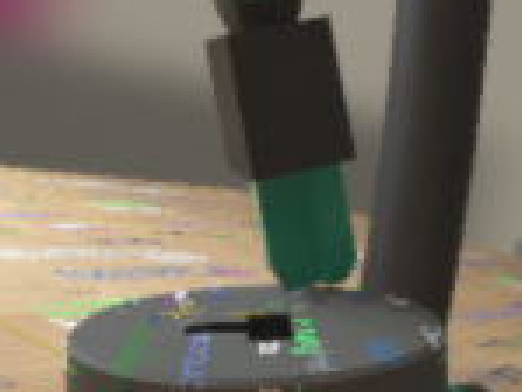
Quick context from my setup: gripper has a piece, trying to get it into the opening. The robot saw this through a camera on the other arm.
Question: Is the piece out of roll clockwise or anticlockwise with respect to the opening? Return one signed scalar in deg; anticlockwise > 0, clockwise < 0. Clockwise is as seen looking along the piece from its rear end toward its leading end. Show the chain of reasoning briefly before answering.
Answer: Across its leading end, its midline runs from (285, 289) to (338, 275)
Matched to the opening, that would run from (284, 287) to (339, 276)
So it's rolled about 12° anticlockwise
=> 12
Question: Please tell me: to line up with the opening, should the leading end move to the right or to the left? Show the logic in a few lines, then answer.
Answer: Leading end at (312, 282), opening at (238, 326)
Gap along the axis ≈ 1.1 mm
Pushed straight in, it lands at (312, 288)
Its miss has a component of 73.6 px to the right
Scale that way ≈ 5.9 px/mm
Offset = 73.6 / 5.9 = 12.5 mm
=> left
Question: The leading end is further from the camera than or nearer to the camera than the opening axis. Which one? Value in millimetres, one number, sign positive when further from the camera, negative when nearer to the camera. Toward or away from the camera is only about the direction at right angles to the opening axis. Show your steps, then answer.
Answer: Leading end at (312, 282), opening at (238, 326)
Gap along the axis ≈ 1.1 mm
Pushed straight in, it lands at (312, 288)
Its miss has a component of 36.6 px further from the camera
Scale that way ≈ 1.34 px/mm
Offset = 36.6 / 1.34 = 27.3 mm
=> 27.3
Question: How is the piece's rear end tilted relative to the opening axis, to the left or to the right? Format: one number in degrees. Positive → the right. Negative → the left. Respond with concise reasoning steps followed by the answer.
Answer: Leading end at (312, 282)
50 mm back along its center line: (261, 17)
If it were straight, that would be at (306, 13)
The difference has a component of 45.0 px to the left
At about 5.38 px/mm, that's 45.0 / 5.38 = 8.4 mm
Its rear end leans asin(8.4 / 50) = 10° that way, so its leading end points to the right
=> -10
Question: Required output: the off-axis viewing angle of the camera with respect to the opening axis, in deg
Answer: 76°
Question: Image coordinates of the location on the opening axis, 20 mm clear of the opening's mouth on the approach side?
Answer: (236, 196)
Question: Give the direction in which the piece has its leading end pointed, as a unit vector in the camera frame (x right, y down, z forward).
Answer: [0.19, 0.98, 0.02]
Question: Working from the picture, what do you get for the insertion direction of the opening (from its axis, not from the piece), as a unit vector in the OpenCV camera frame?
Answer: [0.02, 1.00, -0.05]
